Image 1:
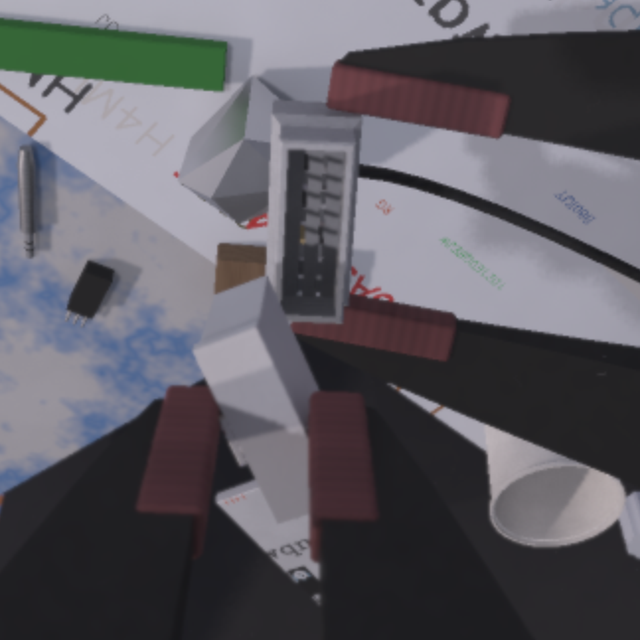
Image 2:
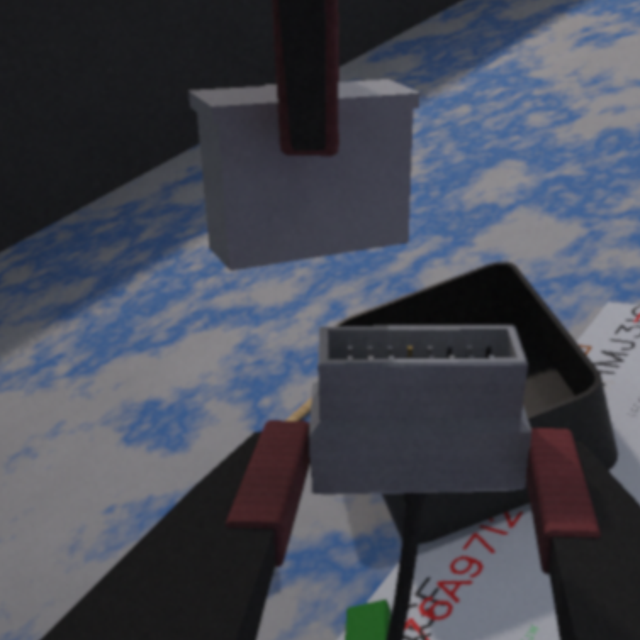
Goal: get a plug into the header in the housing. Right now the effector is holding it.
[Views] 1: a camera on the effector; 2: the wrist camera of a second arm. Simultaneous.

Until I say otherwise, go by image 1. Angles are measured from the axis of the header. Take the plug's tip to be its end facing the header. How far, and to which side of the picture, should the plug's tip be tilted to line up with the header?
2° to the left

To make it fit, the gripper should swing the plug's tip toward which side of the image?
Left

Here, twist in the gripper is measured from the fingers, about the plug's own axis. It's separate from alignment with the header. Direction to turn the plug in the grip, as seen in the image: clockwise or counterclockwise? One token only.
clockwise

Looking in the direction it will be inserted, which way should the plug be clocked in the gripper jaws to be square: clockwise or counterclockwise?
Clockwise

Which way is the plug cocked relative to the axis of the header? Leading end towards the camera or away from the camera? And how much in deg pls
1° away

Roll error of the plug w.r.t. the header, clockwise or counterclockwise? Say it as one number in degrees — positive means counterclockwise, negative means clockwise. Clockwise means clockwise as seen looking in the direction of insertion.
25

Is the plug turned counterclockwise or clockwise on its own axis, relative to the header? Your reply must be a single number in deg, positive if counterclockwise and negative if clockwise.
25

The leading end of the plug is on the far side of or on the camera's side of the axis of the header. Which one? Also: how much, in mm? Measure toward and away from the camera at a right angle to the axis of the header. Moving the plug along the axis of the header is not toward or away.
16 mm to the far side
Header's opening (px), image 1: [312, 236]
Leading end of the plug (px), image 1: [276, 361]
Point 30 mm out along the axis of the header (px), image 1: [315, 310]
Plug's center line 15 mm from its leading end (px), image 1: [270, 407]
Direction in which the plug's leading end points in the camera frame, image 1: [0.03, -0.40, 0.92]
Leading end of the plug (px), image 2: [311, 247]
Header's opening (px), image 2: [421, 343]
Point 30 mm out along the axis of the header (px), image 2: [429, 142]
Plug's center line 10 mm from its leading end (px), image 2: [309, 178]
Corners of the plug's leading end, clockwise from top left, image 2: [209, 250], [381, 225], [408, 243], [229, 272]
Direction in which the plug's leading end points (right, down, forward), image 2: [-0.06, 0.86, 0.51]
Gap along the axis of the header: 13 mm
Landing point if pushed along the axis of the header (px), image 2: [314, 328]
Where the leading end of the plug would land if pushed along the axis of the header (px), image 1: [278, 325]

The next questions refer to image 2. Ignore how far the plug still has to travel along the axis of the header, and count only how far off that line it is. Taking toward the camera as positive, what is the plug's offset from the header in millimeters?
-4 mm

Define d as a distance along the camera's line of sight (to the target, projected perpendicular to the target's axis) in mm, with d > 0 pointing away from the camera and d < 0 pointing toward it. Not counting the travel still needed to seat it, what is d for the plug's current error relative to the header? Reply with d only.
4
